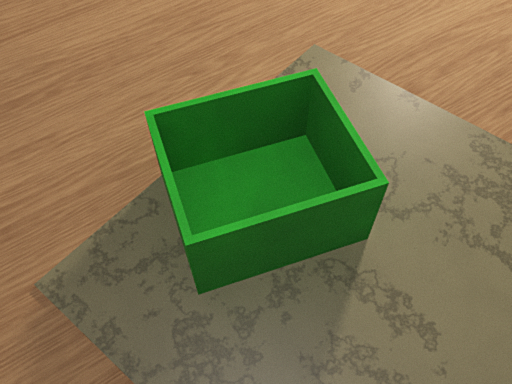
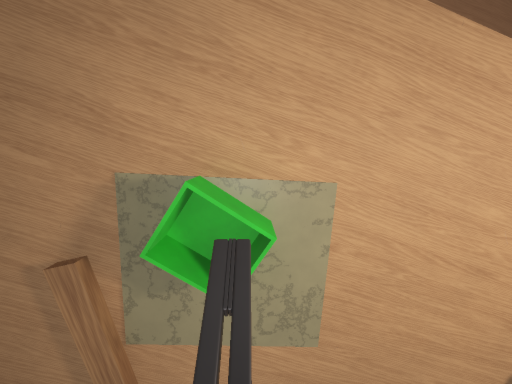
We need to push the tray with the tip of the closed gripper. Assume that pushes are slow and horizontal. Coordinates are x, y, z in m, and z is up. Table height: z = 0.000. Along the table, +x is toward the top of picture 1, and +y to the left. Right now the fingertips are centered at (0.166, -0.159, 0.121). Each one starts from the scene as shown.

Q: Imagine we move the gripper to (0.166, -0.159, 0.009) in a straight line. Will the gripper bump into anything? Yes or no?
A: Yes

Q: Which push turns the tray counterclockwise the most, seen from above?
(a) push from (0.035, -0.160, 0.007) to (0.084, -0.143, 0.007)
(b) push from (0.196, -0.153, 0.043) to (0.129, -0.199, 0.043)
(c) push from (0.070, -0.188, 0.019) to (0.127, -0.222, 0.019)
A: (c)

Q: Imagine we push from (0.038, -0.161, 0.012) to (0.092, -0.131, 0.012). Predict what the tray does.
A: It slides, and turns clockwise by about 25° (seen from above).

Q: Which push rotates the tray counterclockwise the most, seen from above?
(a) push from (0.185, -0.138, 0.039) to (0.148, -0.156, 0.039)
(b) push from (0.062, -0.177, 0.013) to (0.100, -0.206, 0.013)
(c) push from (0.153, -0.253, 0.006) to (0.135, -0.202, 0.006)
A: (b)

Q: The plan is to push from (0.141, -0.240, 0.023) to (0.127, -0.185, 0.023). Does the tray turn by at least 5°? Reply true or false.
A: false

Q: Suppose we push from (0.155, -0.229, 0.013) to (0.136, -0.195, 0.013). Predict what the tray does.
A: It slides along with almost no turn.

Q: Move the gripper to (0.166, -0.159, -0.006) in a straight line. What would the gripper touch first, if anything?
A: The tray

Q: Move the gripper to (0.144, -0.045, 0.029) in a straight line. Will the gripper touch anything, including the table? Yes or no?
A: No

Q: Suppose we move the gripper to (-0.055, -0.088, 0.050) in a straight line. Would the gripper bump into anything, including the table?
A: No.
